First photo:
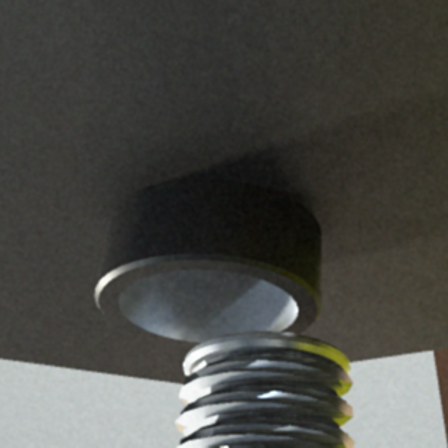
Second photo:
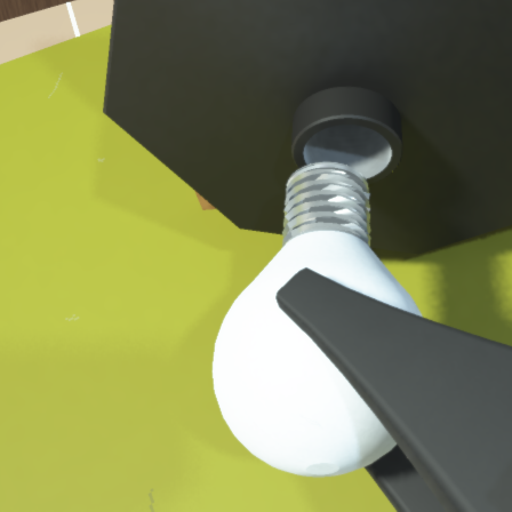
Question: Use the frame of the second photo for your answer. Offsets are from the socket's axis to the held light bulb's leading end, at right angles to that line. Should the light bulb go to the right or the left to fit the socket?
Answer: It should go to the right.

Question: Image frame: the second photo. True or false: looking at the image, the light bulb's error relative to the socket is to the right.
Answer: False

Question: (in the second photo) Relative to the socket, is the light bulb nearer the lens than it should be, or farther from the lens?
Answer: Farther

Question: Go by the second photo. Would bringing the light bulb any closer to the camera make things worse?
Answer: No

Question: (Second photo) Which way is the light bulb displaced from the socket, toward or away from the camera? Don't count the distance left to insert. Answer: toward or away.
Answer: away
